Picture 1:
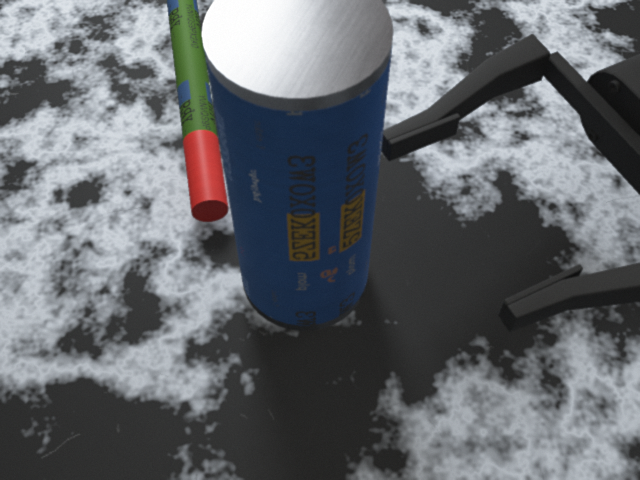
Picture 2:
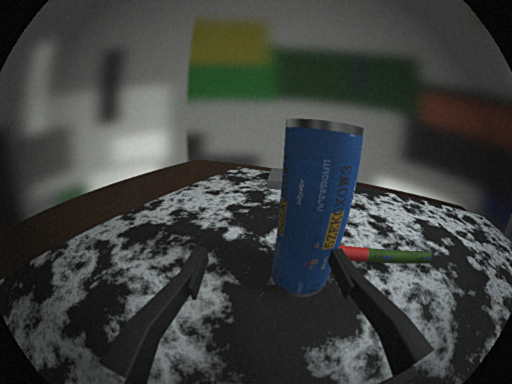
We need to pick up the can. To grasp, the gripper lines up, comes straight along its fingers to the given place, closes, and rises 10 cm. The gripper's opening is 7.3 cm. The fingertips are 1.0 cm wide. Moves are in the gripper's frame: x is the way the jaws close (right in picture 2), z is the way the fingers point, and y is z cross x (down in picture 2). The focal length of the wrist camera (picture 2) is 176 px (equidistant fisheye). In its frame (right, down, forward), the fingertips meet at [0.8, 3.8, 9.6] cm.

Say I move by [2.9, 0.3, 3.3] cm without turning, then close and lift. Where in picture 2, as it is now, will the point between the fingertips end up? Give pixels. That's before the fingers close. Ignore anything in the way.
[304, 230]

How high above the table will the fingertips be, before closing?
5.5 cm

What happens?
It's held firmly, and lifts cleanly.
